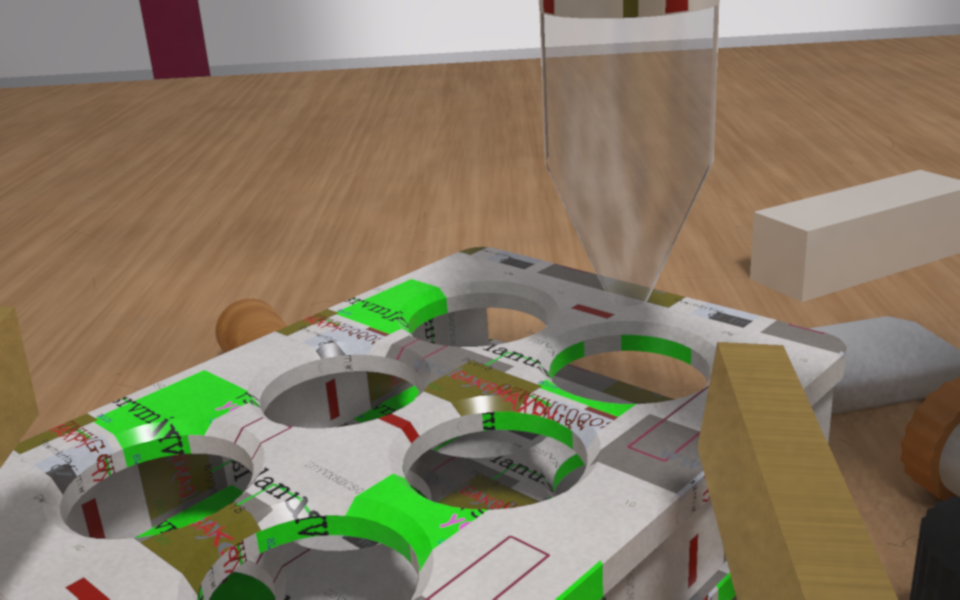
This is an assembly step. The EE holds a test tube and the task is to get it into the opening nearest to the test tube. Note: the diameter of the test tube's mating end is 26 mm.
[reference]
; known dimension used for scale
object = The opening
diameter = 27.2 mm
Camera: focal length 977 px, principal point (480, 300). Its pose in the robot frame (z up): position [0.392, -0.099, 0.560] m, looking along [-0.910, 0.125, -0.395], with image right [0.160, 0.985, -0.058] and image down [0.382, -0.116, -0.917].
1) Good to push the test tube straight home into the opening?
Yes. It's lined up and straight, so guide it straight in.
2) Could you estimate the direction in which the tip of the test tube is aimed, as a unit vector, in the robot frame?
[0.00, 0.00, -1.00]
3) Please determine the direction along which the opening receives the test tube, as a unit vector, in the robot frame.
[0.00, 0.00, -1.00]
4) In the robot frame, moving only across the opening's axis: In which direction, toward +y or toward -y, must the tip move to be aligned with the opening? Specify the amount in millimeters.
0.1 mm +y
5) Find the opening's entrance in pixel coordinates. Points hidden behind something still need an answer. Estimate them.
(628, 359)
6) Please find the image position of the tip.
(628, 297)
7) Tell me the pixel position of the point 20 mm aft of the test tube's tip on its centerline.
(628, 181)
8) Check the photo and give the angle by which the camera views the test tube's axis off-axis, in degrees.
66
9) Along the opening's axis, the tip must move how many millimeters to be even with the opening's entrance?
11.3 mm
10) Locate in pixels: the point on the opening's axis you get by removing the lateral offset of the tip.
(629, 297)
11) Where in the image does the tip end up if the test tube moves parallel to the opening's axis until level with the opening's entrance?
(628, 359)
